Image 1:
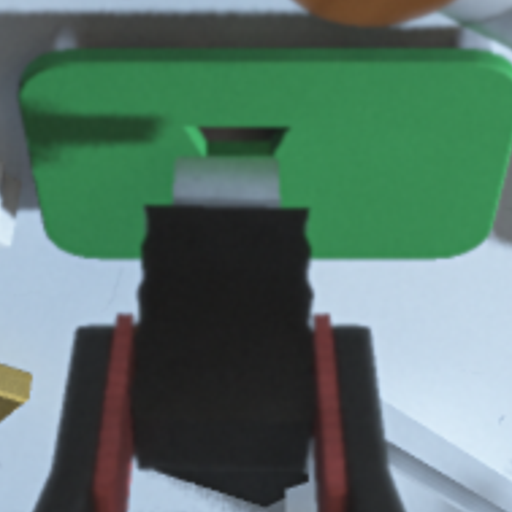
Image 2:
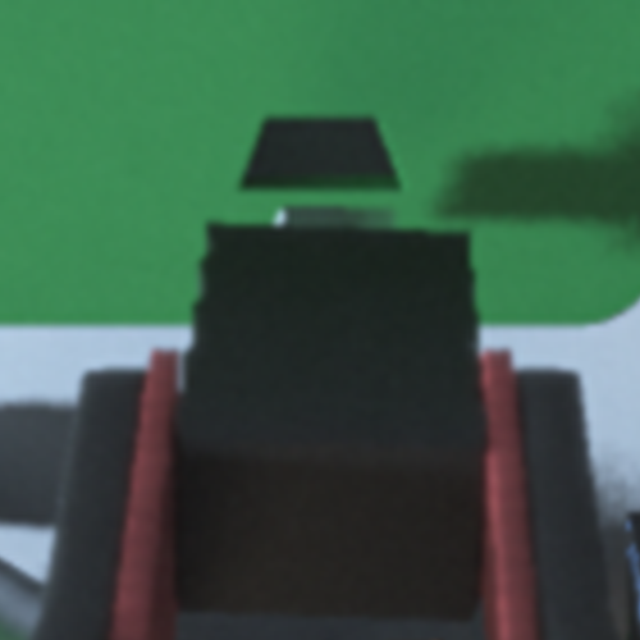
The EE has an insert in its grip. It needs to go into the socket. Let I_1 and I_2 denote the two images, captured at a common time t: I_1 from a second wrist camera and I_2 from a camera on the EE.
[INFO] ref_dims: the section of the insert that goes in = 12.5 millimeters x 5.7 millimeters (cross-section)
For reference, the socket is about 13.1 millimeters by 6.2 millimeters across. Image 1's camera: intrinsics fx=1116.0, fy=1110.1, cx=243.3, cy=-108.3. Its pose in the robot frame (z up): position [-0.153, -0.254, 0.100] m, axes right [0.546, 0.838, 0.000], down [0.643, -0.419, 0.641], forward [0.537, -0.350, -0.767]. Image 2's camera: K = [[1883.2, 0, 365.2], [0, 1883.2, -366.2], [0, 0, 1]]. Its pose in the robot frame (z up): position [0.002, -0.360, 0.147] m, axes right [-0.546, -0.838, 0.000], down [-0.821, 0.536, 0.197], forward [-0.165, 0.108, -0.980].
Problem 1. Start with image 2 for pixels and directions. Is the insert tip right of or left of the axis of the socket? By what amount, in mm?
right, 1.5 mm
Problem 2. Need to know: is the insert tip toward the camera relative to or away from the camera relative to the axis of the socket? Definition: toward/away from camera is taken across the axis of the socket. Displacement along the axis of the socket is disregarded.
away
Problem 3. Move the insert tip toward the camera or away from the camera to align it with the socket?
toward
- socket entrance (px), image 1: (238, 142)
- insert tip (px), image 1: (226, 170)
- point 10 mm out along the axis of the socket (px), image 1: (237, 208)
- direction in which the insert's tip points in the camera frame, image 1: [0.00, -0.64, 0.77]
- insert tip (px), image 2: (337, 239)
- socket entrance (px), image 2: (321, 154)
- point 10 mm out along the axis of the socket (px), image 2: (318, 218)
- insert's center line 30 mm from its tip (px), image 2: (330, 494)
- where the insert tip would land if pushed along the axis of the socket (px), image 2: (339, 195)
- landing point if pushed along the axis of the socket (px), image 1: (227, 125)
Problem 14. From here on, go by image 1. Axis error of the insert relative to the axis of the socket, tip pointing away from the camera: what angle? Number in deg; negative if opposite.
0
